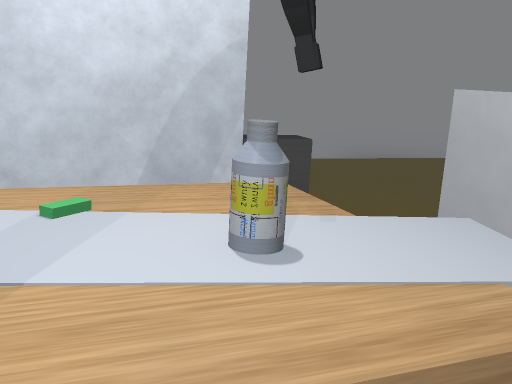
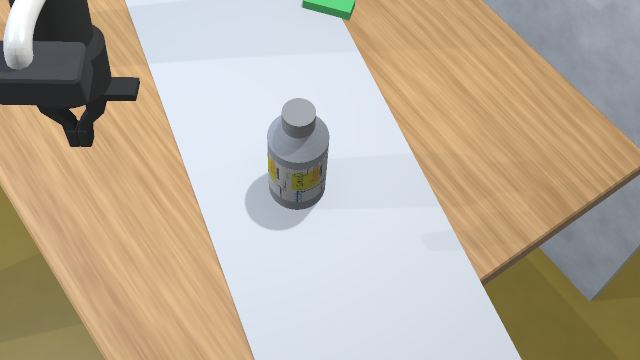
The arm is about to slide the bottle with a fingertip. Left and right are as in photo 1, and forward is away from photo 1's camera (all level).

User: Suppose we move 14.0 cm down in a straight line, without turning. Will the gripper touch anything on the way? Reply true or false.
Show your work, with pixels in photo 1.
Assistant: Path of the gripper's tip: [310, 70] to [294, 294]
Height above the table: 16.3 cm to 2.2 cm
Nothing is in the way.
Answer: false
